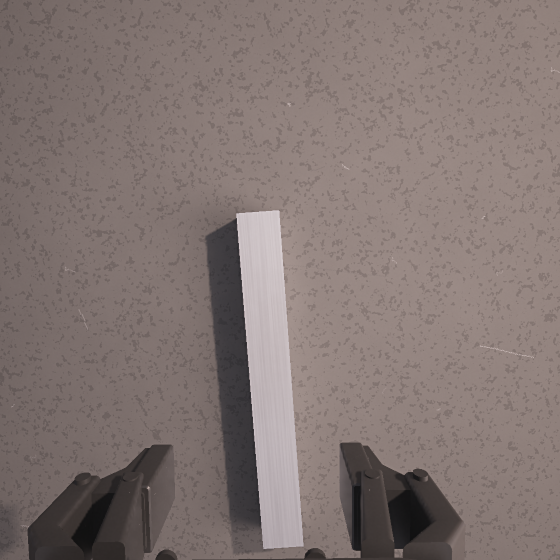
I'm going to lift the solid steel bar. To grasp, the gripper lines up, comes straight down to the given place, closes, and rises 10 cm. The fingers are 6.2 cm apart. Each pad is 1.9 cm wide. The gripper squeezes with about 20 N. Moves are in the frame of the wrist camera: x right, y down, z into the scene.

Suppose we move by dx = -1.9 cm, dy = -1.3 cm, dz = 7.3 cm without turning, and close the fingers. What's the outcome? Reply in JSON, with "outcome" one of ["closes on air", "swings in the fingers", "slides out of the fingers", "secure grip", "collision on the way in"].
{"outcome": "collision on the way in"}

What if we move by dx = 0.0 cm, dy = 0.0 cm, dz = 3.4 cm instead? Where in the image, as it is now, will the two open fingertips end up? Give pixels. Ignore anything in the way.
(195, 434) and (327, 432)

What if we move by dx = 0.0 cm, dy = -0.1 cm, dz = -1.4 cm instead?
(163, 489) and (345, 487)
